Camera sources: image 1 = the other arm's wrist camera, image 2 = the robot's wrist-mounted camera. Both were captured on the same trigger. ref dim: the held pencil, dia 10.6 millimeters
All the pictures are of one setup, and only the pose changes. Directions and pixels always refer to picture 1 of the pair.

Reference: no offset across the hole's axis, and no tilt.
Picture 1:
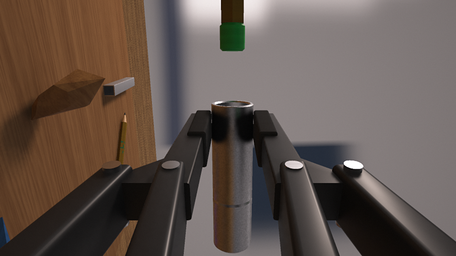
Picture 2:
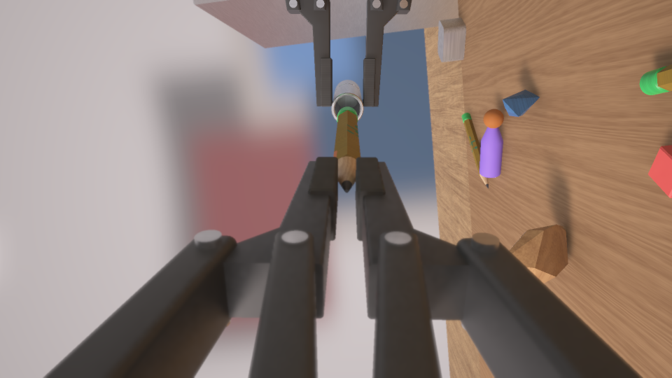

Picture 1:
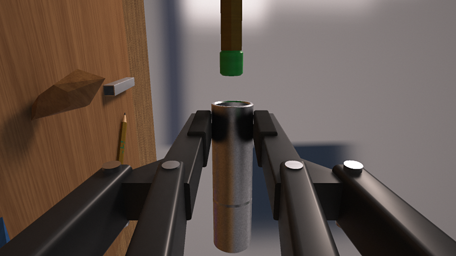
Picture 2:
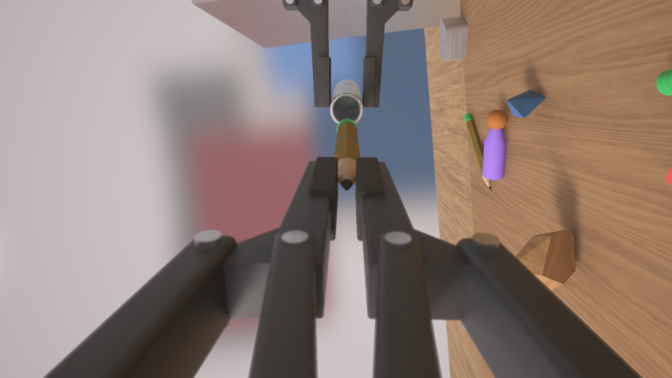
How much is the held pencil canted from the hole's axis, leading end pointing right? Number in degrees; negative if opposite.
0
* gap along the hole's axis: 12 mm

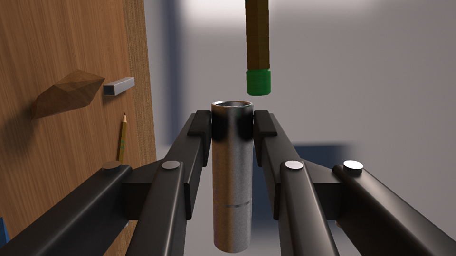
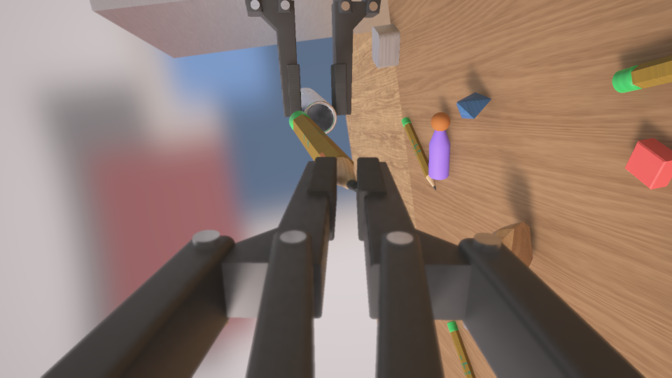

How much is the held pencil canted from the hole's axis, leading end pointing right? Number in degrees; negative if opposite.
3
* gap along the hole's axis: 4 mm

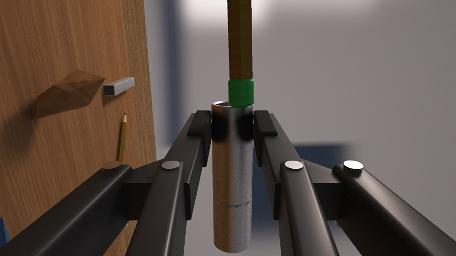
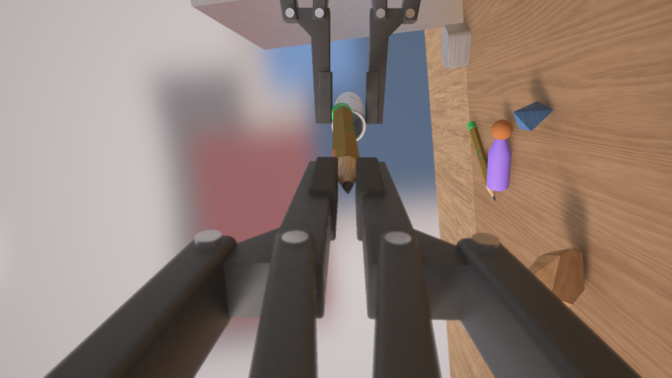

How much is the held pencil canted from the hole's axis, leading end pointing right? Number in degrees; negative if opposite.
2
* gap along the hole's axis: 0 mm

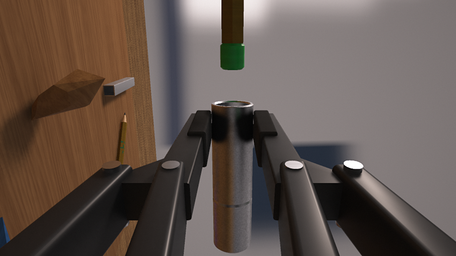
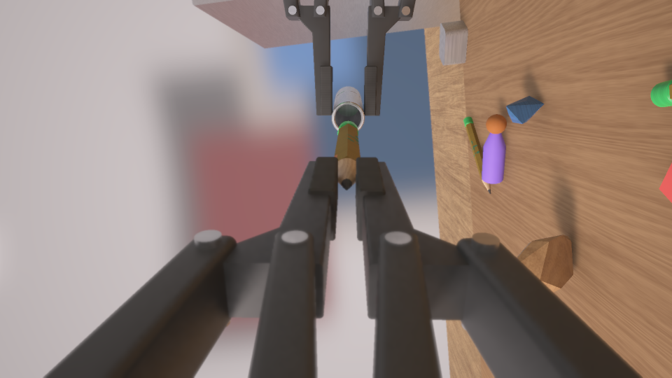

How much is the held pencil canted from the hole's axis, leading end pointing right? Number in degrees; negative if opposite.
0
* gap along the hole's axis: 15 mm
